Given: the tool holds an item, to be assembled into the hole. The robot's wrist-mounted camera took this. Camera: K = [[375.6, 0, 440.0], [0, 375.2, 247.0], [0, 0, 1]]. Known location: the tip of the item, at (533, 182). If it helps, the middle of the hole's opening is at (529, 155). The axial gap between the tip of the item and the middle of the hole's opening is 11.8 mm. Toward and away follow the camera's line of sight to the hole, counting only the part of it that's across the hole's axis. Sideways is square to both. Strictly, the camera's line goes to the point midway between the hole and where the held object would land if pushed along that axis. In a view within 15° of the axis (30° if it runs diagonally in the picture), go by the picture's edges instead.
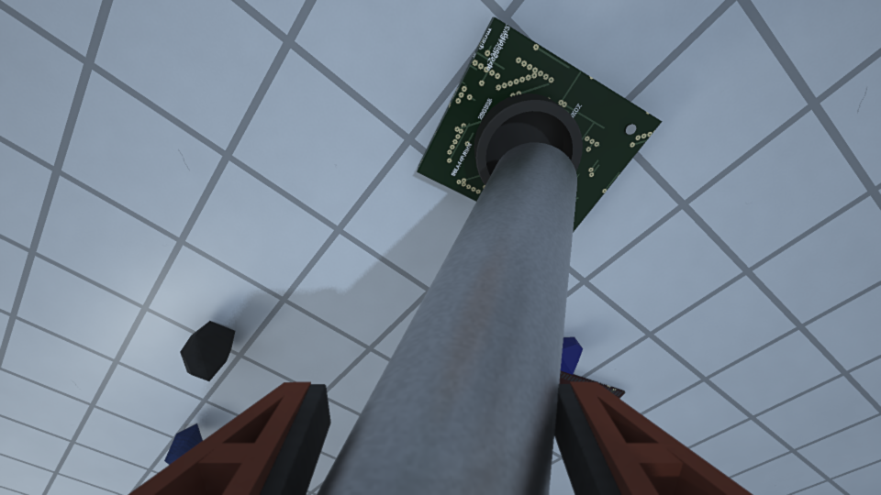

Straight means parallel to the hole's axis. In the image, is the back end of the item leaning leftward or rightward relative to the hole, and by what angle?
Leftward, 17°
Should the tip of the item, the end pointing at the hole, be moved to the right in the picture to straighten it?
No
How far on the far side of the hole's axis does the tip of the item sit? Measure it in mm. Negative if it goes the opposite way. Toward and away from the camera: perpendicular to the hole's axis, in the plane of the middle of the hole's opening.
4
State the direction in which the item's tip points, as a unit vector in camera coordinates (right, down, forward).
[0.32, -0.54, 0.78]
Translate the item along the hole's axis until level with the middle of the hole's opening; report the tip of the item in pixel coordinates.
(526, 169)
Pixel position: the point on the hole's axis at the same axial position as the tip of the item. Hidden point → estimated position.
(536, 168)
